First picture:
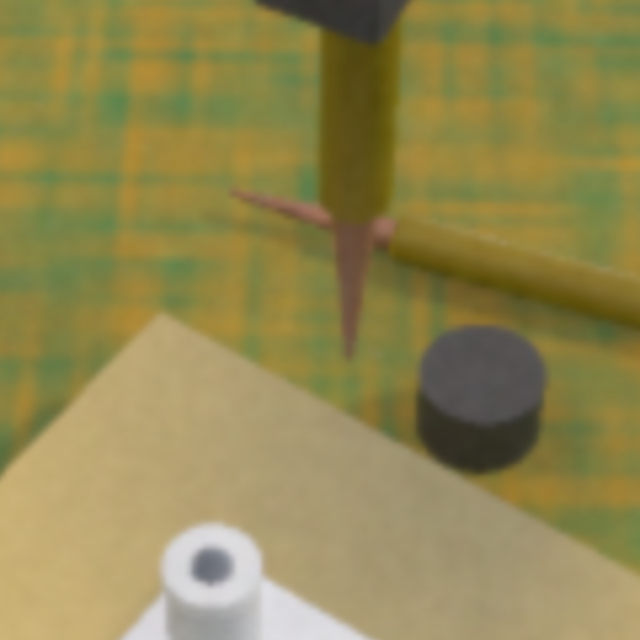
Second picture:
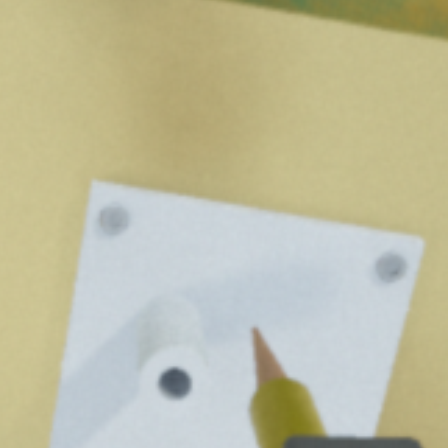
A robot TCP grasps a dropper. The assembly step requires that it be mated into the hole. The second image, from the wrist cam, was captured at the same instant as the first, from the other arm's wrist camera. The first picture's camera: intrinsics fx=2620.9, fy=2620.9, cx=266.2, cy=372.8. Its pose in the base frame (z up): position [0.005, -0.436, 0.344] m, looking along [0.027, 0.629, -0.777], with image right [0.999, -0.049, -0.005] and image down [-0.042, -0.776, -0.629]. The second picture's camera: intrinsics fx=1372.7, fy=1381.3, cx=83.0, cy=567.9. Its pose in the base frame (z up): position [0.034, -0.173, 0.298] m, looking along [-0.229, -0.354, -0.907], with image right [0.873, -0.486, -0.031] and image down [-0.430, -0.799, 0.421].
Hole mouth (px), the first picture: (211, 565)
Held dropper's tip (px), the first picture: (349, 355)
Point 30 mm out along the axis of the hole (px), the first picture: (206, 423)
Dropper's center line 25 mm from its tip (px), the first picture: (353, 230)
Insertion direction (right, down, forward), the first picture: [0.01, 0.63, 0.78]
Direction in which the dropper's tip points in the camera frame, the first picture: [0.00, 0.57, 0.82]
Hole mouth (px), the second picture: (174, 384)
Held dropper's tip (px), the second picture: (254, 330)
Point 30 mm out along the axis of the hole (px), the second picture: (180, 441)
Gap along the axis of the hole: 0.0293 m
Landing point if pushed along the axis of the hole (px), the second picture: (240, 284)
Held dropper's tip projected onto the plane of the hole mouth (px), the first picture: (344, 496)

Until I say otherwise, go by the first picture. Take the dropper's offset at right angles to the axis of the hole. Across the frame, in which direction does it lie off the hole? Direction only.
right

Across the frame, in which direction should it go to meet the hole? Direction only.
left

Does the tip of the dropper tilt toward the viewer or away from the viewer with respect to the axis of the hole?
Away

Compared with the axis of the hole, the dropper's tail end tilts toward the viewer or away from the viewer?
Toward

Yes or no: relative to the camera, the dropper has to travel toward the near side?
Yes

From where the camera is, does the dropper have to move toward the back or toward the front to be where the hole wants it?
front
